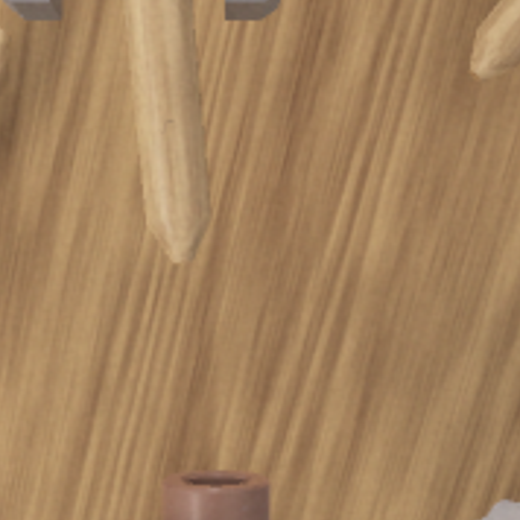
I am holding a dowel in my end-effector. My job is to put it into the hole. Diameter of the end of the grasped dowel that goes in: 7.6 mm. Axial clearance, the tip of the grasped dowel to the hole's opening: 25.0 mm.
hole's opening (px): (216, 478)
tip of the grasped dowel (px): (183, 262)
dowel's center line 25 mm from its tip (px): (160, 29)
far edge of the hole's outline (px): (215, 472)
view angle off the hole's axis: 79°
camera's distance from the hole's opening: 13.7 cm
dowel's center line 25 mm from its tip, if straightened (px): (181, 23)
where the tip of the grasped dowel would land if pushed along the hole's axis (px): (185, 475)
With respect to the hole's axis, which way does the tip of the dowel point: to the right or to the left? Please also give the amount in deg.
right, 5°
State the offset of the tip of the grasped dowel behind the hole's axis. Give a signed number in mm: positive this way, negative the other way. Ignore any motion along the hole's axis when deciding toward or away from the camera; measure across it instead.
2.0
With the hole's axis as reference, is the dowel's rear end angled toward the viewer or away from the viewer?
away
